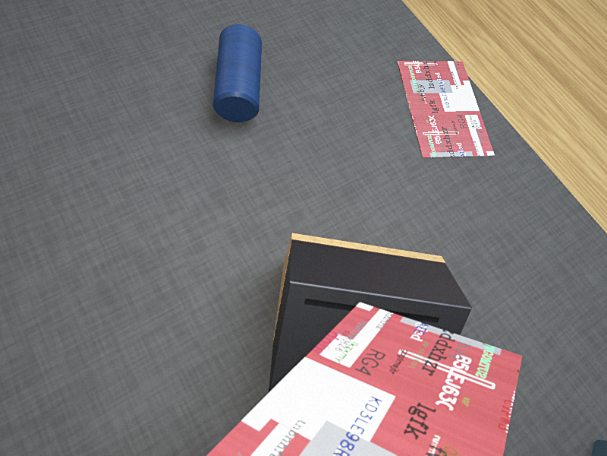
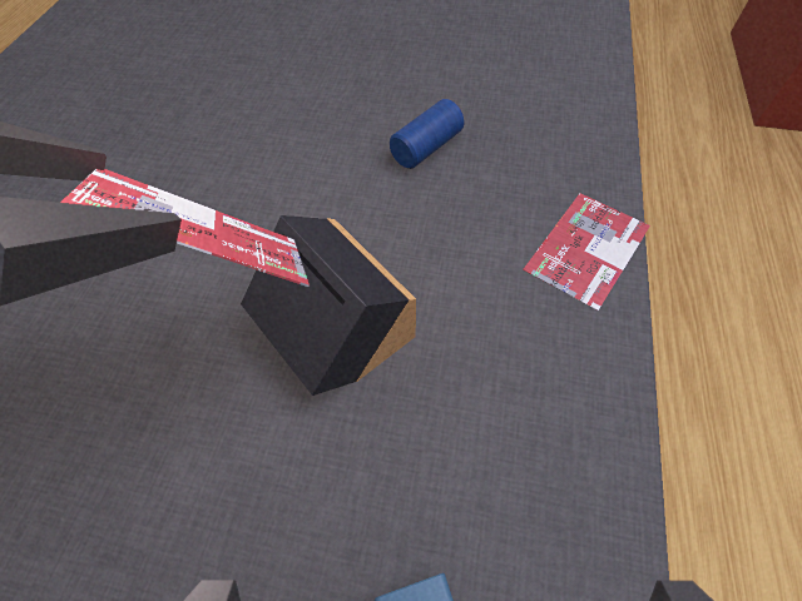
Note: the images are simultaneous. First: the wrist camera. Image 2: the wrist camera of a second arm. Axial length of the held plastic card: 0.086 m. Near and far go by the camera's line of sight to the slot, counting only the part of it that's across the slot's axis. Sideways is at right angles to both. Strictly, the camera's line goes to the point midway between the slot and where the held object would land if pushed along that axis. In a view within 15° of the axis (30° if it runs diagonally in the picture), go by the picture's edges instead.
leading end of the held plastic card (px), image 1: (433, 327)
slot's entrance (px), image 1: (372, 311)
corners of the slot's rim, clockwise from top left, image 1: (305, 298), (439, 317), (437, 323), (304, 304)
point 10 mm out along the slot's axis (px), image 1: (376, 327)
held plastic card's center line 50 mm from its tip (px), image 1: (374, 426)
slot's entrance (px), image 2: (311, 268)
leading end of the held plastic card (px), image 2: (300, 261)
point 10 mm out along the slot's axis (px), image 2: (296, 268)
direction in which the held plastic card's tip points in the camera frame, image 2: [0.84, 0.30, 0.45]
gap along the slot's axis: 25.1 mm
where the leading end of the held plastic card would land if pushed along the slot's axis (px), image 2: (339, 260)
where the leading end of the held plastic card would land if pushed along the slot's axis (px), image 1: (414, 285)

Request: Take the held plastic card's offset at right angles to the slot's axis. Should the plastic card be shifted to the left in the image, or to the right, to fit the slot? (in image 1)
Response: It should be shifted to the left.

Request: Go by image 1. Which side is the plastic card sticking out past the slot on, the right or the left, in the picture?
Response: right

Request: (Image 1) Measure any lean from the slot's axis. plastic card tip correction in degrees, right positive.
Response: -28

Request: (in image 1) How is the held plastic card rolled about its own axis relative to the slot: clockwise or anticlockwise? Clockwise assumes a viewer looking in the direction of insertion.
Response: anticlockwise

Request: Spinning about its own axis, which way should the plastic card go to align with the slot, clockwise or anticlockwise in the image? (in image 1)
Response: It should go clockwise.

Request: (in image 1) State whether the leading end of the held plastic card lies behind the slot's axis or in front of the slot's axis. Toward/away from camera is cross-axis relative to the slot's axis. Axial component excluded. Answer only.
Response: in front

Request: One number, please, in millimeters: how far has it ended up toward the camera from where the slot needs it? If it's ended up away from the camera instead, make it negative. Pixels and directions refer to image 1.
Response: +6.4 mm

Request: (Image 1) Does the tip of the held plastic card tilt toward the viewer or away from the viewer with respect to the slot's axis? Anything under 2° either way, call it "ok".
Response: away

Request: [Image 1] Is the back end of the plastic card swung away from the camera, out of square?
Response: No
